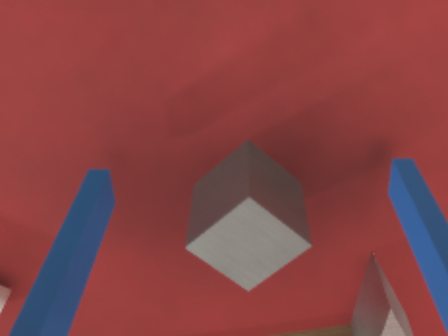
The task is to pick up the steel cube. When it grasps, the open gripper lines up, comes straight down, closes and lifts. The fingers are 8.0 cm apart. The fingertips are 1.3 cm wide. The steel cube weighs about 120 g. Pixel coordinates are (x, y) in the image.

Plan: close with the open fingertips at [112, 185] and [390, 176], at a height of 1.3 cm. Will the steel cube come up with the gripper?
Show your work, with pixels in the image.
Way in: clear.
The fingers overlap it by 1.2 cm from their tips.
They meet a corner or a slope.
That's too steep for friction to hold.
Answer: No.
